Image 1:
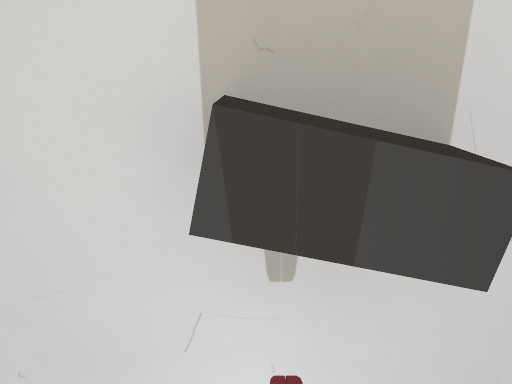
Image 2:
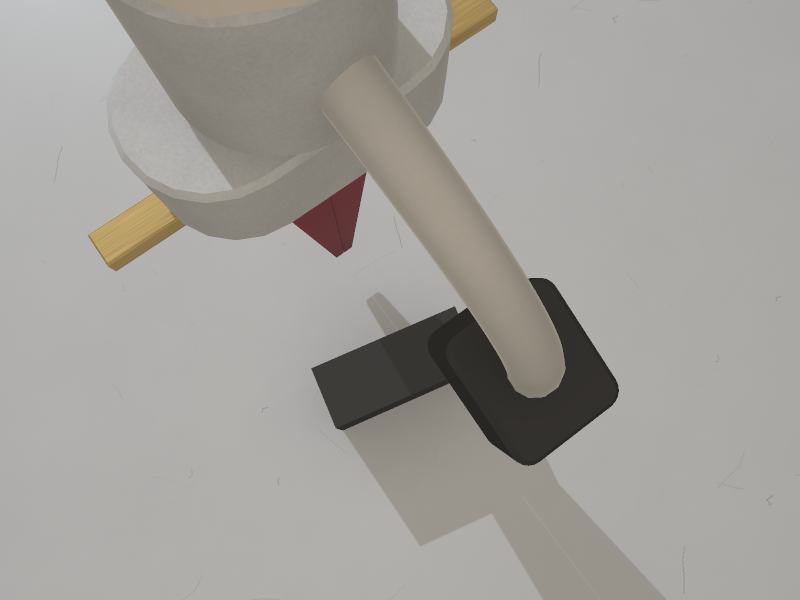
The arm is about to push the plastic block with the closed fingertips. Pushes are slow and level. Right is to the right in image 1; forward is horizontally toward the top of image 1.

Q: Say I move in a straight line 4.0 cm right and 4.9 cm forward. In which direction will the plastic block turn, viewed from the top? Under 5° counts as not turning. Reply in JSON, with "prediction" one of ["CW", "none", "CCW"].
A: {"prediction": "CCW"}
